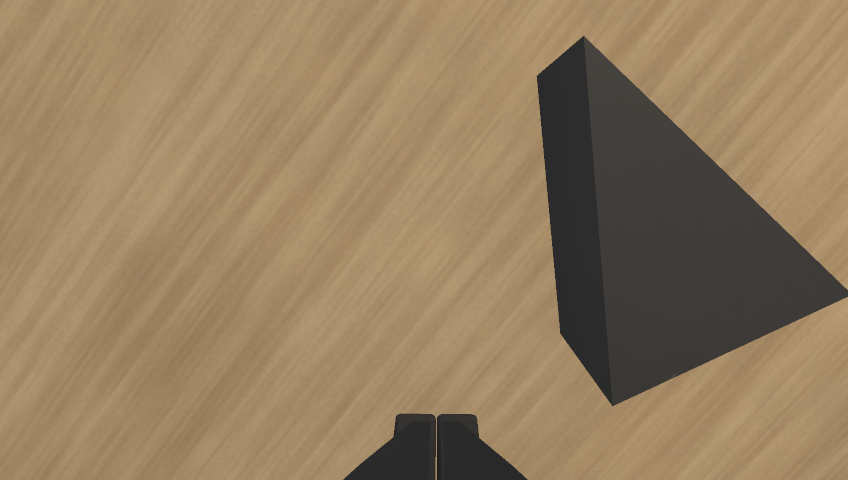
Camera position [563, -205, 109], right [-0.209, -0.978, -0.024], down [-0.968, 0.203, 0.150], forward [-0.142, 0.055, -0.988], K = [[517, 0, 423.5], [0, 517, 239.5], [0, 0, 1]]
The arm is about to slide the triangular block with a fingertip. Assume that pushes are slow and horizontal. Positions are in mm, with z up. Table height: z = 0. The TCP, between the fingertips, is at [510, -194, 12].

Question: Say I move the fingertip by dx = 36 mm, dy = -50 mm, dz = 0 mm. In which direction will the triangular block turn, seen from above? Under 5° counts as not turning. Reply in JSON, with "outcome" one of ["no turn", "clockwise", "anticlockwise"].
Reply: {"outcome": "anticlockwise"}
